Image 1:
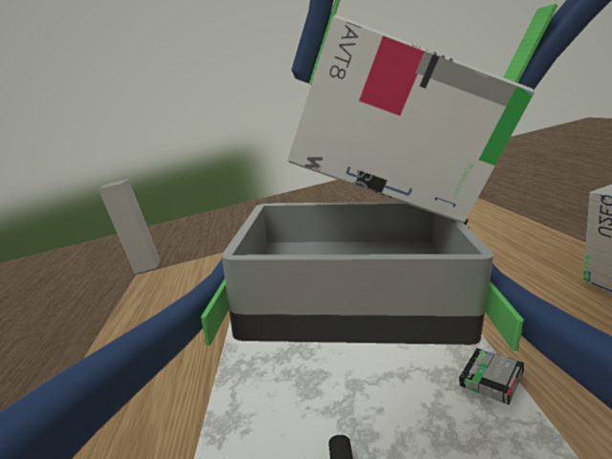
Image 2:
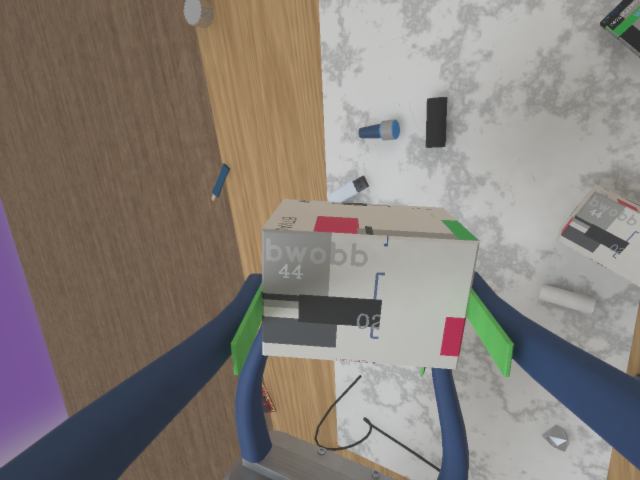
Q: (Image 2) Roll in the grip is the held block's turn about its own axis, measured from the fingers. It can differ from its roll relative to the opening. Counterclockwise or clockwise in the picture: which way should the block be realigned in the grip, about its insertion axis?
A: counterclockwise

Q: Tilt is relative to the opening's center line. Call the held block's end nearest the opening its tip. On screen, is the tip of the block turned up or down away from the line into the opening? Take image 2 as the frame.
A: up

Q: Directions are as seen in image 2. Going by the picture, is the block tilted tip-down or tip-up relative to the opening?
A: tip-up

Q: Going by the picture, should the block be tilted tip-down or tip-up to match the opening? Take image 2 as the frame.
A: tip-down

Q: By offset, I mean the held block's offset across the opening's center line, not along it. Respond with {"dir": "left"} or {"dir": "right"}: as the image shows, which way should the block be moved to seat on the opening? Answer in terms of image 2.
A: {"dir": "left"}

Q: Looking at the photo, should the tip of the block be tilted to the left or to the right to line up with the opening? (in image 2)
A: To the right.

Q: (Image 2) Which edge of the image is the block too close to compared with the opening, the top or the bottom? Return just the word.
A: top

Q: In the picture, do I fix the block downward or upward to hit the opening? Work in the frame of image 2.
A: Fix it downward in the picture.

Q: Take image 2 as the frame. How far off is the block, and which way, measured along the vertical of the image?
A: 17.5 mm toward the top
